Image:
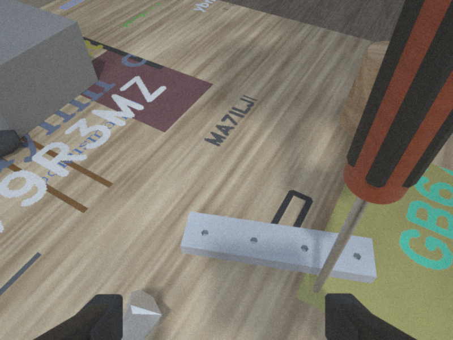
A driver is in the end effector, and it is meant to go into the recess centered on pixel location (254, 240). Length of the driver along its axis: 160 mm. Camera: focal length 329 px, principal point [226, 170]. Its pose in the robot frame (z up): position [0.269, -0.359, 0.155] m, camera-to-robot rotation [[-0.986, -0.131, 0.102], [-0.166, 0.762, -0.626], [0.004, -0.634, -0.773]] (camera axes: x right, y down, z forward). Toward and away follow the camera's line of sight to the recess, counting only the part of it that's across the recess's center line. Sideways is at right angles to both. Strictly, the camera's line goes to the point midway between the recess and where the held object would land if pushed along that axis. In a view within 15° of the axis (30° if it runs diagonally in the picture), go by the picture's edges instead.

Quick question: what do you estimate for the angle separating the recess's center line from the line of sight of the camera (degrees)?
28
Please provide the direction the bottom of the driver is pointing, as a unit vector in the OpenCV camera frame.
[0.05, 0.61, 0.79]
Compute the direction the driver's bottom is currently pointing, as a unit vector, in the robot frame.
[-0.05, -0.04, -1.00]
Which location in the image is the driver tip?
[316, 289]
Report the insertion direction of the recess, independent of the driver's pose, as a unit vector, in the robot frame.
[0.00, 0.00, -1.00]
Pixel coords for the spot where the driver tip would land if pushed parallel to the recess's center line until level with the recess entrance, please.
[316, 289]
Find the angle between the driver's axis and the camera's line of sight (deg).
21
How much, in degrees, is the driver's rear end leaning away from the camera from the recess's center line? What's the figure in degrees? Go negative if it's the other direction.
-3
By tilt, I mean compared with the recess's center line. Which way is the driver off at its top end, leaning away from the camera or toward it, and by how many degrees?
Toward the camera, 3°
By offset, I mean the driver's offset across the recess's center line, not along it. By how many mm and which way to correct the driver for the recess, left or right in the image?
33.9 mm left
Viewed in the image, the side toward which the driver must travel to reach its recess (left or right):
Left
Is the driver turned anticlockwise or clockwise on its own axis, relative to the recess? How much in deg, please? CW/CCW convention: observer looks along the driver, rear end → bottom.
Unclear from this view: somewhere between 14° clockwise and 22° anticlockwise. I'd look again from closer, or from another side.
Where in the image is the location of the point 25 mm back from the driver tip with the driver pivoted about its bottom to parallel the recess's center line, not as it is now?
[329, 266]
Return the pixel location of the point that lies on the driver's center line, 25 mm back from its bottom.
[327, 268]
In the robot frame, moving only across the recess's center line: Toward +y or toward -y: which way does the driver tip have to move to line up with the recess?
-y
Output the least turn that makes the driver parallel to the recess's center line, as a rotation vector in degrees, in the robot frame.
[2, -3, 0]
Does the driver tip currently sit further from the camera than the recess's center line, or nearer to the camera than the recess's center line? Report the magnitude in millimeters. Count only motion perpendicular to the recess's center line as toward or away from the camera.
11.8 mm nearer
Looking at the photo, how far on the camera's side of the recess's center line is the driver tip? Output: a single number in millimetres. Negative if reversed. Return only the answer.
11.8
